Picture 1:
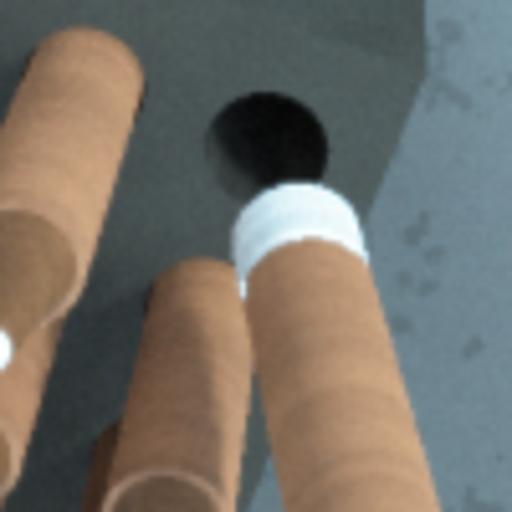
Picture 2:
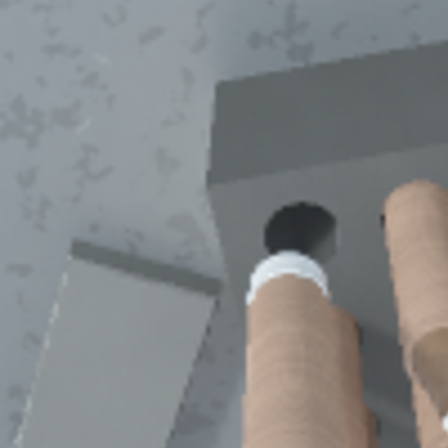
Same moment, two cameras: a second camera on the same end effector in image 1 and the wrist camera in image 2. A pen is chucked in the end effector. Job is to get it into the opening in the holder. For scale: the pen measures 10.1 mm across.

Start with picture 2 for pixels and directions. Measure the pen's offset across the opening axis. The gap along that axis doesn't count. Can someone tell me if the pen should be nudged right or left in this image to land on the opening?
It should be nudged right.
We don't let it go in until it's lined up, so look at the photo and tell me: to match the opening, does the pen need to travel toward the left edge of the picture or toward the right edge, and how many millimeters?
Toward the right edge, 2.0 mm
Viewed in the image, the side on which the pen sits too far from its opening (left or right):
Left
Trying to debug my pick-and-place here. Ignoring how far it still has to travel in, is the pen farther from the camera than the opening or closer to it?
Closer
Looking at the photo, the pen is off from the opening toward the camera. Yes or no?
Yes
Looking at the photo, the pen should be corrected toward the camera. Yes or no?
No
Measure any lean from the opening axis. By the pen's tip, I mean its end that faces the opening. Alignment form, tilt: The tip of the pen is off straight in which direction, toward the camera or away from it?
The tip is off straight by 11° away from the camera.
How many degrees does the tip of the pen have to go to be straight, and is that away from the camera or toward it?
11°, toward the camera
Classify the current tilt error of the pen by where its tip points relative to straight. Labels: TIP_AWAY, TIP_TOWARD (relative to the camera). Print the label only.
TIP_AWAY
